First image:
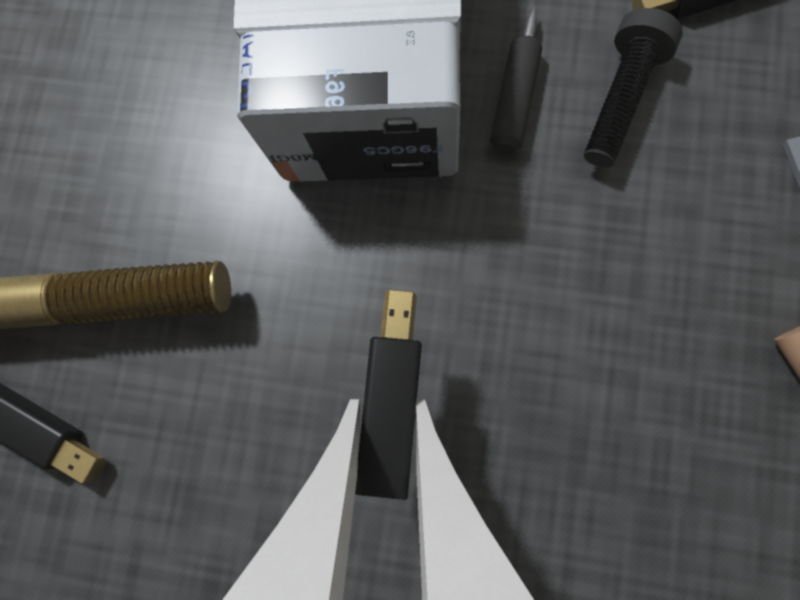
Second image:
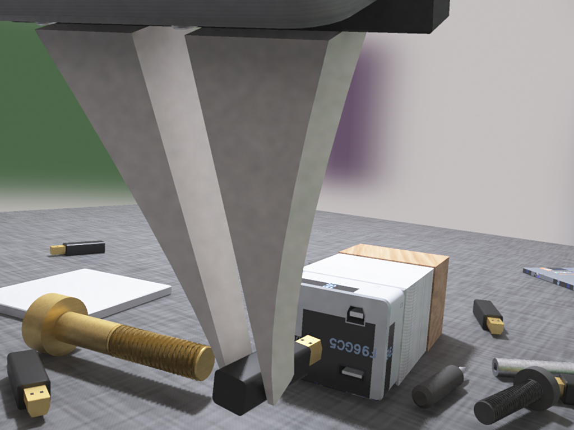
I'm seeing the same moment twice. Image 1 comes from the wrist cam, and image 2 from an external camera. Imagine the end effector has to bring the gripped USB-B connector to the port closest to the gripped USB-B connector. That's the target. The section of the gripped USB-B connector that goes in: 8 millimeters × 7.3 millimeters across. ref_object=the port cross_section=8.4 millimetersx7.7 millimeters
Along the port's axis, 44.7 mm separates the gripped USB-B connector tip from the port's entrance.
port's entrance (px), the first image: (400, 125)
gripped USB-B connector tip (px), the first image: (401, 293)
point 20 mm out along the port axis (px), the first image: (400, 197)
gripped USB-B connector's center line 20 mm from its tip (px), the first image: (393, 372)
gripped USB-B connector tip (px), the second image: (313, 346)
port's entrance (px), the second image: (355, 315)
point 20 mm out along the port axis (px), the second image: (338, 327)
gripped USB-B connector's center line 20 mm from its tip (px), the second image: (283, 362)
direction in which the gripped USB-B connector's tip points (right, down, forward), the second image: [0.56, -0.08, 0.82]
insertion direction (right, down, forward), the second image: [0.47, -0.08, 0.88]
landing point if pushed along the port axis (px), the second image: (355, 316)
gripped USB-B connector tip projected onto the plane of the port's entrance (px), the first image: (400, 126)
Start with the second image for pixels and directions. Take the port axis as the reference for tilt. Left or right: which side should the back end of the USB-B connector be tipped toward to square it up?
Right
